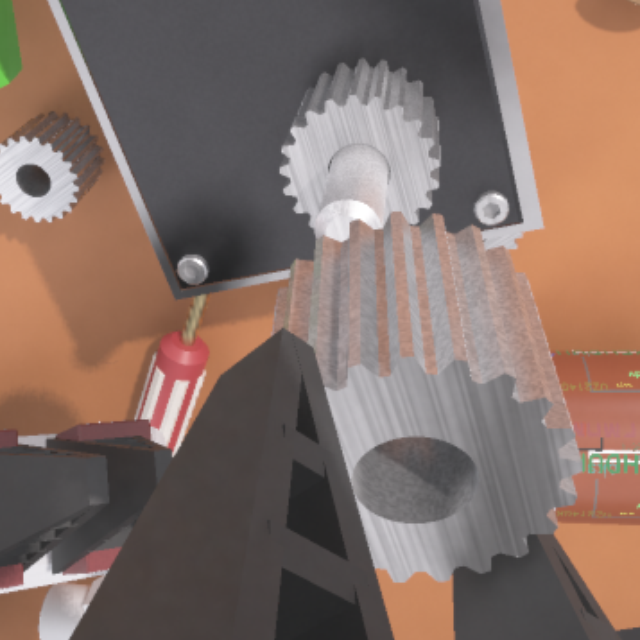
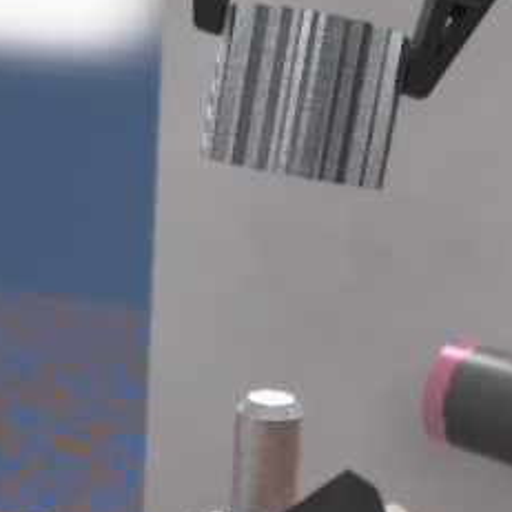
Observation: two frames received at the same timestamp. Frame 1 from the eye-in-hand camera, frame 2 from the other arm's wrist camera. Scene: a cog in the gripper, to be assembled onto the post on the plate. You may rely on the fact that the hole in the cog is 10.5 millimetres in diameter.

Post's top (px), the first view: (347, 236)
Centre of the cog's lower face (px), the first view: (402, 322)
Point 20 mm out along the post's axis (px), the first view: (332, 311)
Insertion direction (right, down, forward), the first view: [0.13, -0.47, 0.87]
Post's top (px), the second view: (271, 397)
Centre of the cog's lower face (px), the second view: (292, 172)
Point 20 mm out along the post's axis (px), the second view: (280, 259)
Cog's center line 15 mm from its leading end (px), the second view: (310, 69)
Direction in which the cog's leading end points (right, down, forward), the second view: [-0.17, 0.97, 0.18]
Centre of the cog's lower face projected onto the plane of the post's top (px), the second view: (278, 378)
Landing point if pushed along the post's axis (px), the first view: (409, 196)
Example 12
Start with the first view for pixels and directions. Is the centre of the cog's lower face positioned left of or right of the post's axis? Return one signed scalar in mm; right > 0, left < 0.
8.0
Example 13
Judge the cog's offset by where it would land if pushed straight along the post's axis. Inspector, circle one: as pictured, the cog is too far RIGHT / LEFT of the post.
Right
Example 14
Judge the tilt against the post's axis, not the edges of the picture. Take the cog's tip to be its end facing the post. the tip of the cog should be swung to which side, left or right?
right
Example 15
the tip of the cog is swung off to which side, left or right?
left
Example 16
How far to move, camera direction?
7.4 mm away from the camera.
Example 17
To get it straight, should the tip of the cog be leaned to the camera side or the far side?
Lean it 4.0° to the far side.
